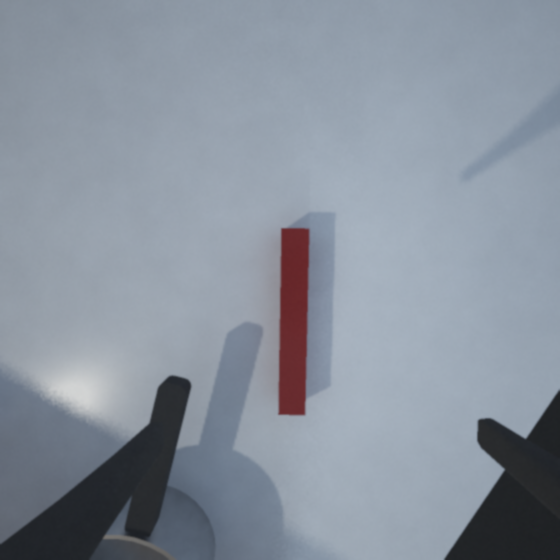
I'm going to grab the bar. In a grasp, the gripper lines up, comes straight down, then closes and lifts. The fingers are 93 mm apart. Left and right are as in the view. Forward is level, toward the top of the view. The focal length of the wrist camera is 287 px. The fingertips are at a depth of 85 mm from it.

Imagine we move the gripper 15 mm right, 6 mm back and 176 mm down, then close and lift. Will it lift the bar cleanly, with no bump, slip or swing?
Yes.

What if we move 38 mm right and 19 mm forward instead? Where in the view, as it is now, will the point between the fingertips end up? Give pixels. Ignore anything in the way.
(451, 370)

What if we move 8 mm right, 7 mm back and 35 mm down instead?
(328, 399)
